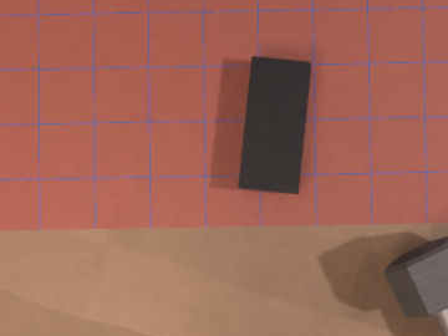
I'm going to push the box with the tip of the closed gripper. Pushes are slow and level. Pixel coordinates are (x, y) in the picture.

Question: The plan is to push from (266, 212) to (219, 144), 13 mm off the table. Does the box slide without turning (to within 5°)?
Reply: No.
